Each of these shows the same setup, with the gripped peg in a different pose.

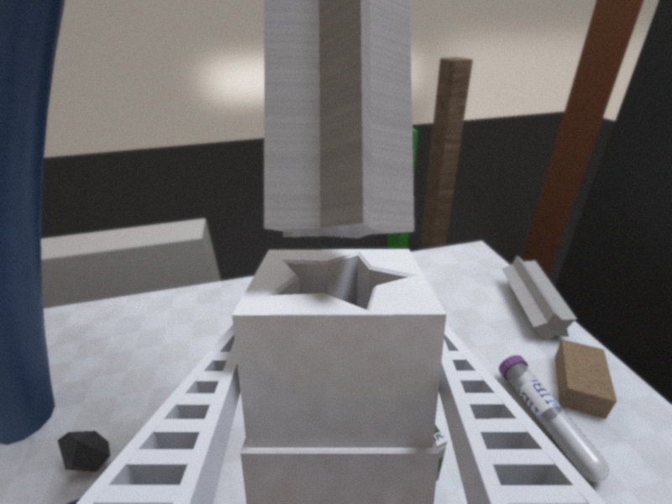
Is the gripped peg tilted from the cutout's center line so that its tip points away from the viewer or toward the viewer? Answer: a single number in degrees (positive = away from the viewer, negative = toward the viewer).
-21

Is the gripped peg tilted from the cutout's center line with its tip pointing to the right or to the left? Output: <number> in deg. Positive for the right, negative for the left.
0

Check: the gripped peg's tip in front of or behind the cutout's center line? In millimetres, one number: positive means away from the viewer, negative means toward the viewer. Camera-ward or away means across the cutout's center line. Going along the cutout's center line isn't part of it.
-2.8

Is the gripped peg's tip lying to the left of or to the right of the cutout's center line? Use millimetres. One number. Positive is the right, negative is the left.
-0.6

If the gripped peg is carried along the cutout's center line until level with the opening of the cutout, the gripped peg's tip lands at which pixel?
[337, 278]

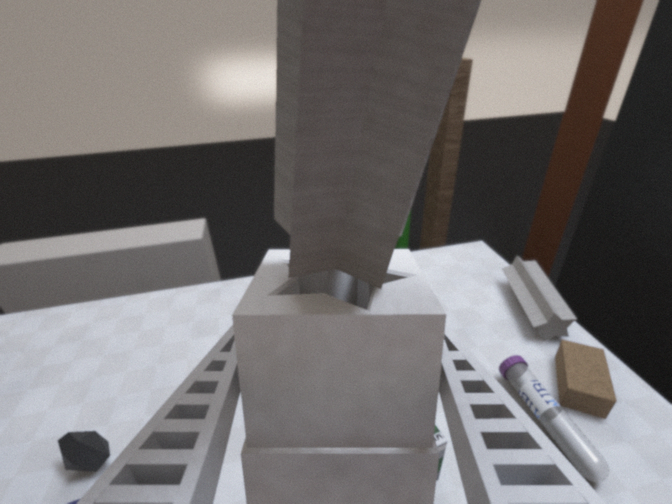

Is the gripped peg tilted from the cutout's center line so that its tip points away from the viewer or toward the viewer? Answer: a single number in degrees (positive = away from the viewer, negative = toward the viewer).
25

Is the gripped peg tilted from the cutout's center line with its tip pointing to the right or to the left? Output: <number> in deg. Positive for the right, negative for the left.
-8

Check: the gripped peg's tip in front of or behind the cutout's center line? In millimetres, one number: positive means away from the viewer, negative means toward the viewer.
5.1

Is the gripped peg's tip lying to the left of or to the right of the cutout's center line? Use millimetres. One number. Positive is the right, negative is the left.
-0.3

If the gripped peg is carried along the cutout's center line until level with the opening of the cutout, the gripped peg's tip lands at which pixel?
[337, 269]

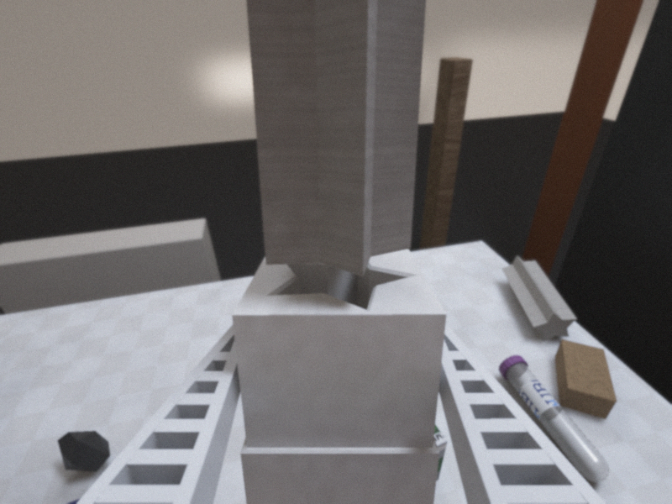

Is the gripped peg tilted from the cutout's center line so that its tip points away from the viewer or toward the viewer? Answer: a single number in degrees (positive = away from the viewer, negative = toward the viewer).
0

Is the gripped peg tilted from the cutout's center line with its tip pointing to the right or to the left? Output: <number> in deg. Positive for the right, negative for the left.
0

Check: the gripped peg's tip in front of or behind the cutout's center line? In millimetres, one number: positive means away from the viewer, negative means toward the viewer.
-2.1

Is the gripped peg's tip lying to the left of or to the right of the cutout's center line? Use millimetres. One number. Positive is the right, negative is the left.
-1.1

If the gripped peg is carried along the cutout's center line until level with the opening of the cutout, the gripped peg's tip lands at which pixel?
[335, 277]

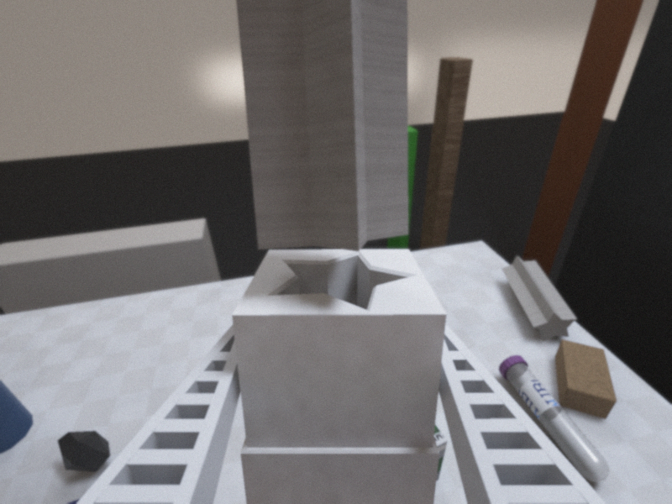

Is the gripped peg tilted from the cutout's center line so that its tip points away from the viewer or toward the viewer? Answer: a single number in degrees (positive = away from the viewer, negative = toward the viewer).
-7

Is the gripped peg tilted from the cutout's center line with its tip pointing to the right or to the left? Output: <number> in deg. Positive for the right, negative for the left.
2

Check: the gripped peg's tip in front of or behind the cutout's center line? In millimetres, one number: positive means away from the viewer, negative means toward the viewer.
-4.0

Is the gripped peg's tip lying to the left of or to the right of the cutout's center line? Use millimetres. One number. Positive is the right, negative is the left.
-2.4

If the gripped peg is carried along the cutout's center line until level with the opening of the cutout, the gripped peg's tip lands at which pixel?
[331, 280]

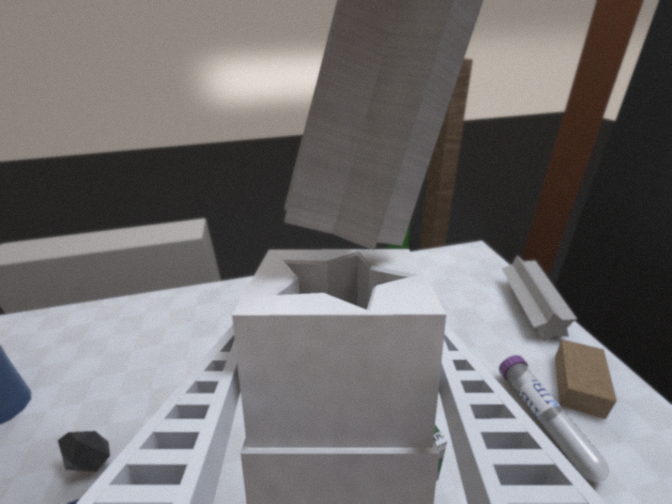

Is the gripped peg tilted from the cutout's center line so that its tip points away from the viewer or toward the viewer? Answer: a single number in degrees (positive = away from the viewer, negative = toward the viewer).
-6

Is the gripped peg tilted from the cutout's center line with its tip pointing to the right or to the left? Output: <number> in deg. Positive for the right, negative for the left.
-16

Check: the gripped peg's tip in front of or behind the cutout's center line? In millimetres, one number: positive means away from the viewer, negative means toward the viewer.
9.1

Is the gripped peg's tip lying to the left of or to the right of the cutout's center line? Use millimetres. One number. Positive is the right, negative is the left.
0.0

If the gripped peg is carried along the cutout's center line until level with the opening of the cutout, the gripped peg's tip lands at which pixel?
[338, 264]

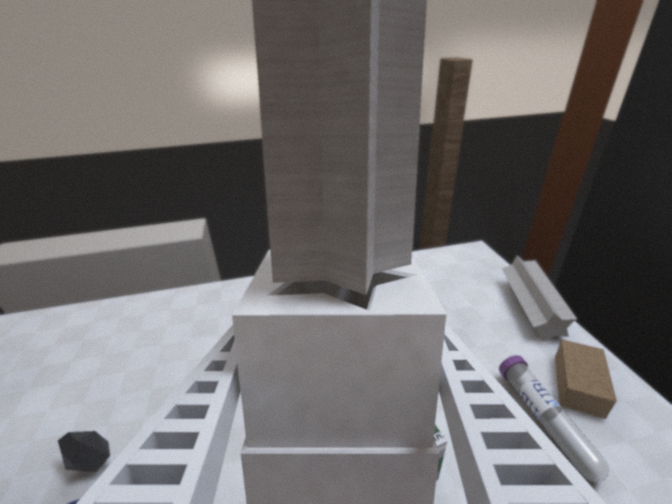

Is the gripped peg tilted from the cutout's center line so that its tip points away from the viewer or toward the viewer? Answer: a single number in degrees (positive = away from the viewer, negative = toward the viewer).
0

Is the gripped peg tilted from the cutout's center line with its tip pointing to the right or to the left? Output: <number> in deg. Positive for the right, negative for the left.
0

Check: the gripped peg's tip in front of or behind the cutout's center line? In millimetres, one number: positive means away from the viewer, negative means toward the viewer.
-0.2

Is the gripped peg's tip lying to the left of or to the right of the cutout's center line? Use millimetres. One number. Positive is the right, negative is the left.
0.0

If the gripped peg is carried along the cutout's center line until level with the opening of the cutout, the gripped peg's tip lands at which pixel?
[338, 275]

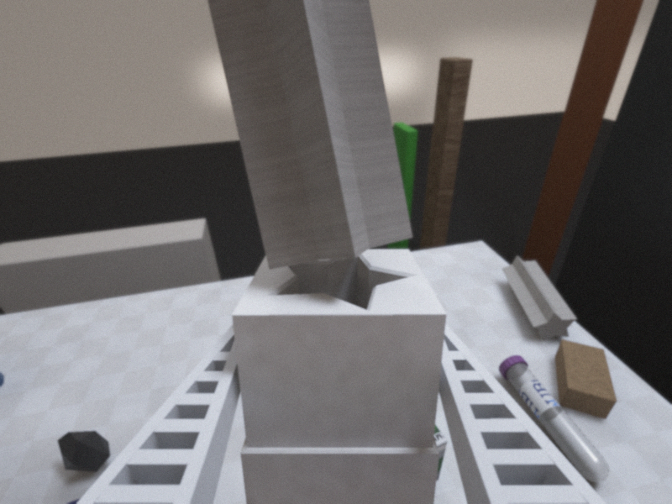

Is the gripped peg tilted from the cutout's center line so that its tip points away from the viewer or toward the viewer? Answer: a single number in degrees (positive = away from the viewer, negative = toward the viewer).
-13

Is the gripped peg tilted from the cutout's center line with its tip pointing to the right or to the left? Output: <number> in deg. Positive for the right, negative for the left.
11

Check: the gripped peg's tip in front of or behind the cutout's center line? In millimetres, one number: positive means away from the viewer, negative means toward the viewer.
0.0

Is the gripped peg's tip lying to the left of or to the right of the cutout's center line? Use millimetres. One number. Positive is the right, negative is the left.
0.0

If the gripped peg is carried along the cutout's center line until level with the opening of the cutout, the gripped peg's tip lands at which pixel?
[338, 275]

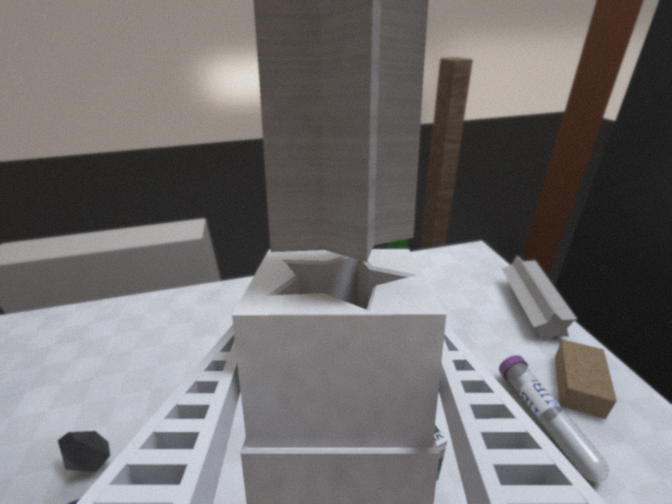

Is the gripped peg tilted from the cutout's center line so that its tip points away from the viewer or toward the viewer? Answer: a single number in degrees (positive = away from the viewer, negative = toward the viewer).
0

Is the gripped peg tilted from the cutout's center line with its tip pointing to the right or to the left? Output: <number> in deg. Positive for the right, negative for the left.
0

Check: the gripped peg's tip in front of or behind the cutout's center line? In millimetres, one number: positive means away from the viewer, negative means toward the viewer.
0.0

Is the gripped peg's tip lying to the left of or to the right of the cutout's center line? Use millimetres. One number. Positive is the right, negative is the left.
0.0

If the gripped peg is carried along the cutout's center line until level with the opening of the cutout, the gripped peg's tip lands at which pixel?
[338, 275]
